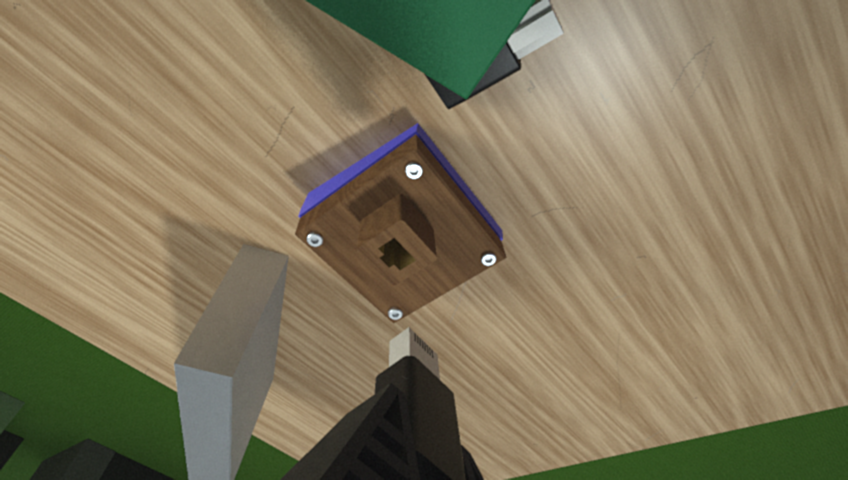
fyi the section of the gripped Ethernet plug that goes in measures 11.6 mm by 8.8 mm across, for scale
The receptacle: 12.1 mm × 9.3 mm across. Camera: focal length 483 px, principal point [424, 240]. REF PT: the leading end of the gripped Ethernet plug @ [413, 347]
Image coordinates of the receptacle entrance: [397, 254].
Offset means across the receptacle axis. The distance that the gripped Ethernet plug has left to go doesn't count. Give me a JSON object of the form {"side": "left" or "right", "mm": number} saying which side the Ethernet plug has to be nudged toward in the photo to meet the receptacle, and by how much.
{"side": "left", "mm": 4.4}

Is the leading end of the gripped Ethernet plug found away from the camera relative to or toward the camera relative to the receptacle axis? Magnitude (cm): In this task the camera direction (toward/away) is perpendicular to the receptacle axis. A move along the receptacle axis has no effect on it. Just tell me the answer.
Toward, 0.24 cm

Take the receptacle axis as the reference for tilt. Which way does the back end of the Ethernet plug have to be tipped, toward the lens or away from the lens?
Away from the lens

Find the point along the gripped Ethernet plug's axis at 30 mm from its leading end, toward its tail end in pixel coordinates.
[417, 436]

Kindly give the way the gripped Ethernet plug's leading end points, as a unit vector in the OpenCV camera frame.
[-0.04, -0.41, 0.91]

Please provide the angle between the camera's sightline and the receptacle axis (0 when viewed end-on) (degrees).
36.4°

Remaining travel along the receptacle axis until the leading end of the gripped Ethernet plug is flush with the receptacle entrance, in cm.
4.46 cm

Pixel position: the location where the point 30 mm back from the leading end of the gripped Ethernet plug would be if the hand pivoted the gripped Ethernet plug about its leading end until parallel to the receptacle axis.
[417, 453]

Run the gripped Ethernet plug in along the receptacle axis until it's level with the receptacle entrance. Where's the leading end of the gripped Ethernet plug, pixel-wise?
[410, 248]
